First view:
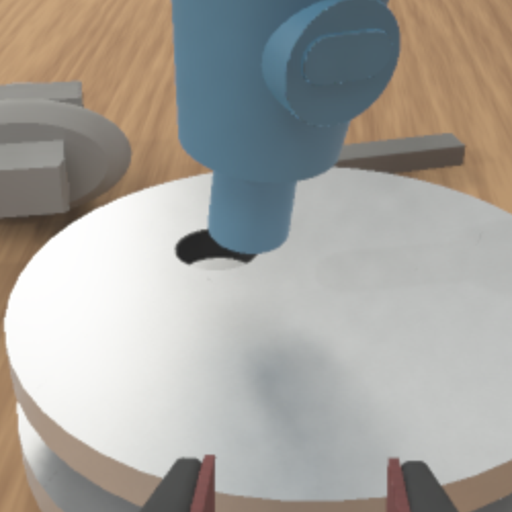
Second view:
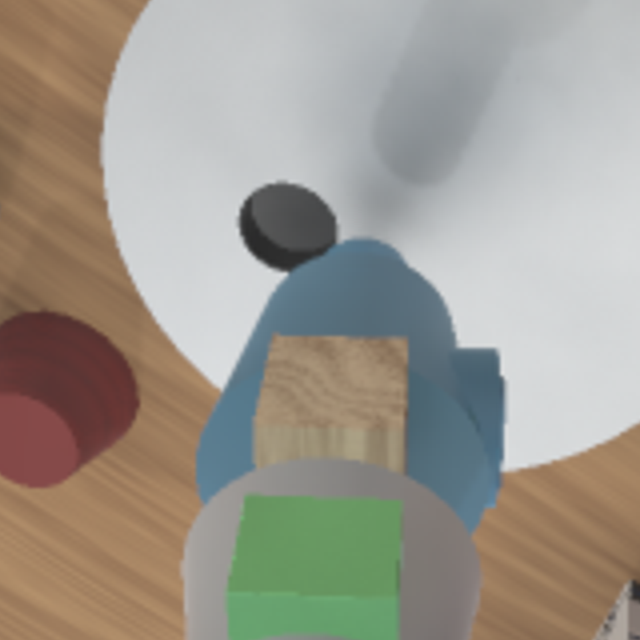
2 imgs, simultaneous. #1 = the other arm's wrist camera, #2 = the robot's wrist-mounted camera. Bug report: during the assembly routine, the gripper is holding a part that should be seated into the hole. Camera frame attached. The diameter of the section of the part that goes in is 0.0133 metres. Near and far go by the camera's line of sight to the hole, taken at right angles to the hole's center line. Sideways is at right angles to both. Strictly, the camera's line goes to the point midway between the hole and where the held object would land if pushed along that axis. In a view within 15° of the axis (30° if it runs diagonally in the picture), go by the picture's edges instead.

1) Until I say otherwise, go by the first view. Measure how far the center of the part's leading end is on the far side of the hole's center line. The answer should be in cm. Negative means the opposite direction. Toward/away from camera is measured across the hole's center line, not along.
-1.20
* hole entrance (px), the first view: (217, 248)
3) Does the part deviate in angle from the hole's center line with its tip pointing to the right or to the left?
left
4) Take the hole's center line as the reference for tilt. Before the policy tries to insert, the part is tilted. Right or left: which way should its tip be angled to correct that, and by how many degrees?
Right, 6 degrees
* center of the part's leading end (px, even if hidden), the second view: (363, 278)
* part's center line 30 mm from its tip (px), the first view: (269, 62)
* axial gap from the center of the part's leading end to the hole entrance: 1.00 cm
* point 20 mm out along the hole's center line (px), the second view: (254, 298)
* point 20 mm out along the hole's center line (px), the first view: (214, 145)
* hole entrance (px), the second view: (288, 228)
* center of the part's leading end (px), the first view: (247, 231)
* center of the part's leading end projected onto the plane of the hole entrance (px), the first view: (248, 283)
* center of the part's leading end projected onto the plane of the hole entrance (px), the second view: (376, 244)
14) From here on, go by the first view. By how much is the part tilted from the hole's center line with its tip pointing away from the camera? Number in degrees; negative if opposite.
+5
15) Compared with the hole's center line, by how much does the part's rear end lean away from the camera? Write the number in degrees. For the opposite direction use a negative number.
-5
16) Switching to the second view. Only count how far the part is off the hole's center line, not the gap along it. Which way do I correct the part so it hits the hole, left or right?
left
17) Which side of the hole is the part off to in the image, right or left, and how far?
Right, 12.7 mm
